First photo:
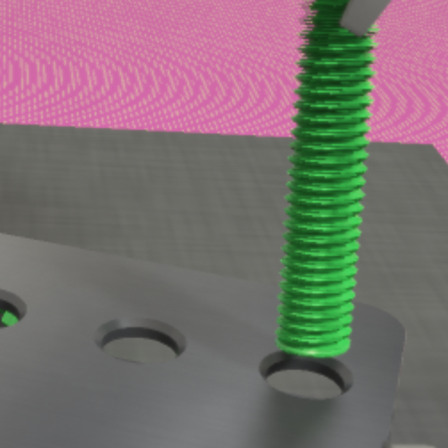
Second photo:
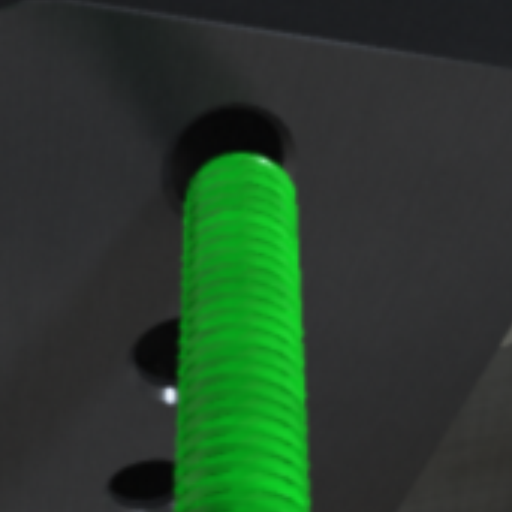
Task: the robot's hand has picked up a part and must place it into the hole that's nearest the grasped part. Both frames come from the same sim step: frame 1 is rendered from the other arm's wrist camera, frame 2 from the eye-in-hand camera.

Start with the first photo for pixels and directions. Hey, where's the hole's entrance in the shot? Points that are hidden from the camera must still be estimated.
(306, 373)
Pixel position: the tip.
(311, 346)
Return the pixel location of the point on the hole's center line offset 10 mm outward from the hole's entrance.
(312, 340)
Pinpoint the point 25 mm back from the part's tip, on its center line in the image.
(319, 252)
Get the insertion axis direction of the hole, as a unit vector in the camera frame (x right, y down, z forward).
[-0.09, 0.81, 0.59]
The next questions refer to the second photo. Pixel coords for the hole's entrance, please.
(229, 171)
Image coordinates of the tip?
(240, 200)
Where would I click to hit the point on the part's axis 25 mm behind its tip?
(240, 303)
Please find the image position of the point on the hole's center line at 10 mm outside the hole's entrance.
(240, 205)
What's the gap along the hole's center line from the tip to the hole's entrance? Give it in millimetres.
8 mm
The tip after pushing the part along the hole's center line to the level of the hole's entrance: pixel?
(230, 171)
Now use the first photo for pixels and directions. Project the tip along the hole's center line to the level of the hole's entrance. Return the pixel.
(306, 373)
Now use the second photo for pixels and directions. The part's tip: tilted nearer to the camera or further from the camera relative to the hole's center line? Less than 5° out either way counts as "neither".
neither
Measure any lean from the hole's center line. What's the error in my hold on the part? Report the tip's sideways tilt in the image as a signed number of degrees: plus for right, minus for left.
12°
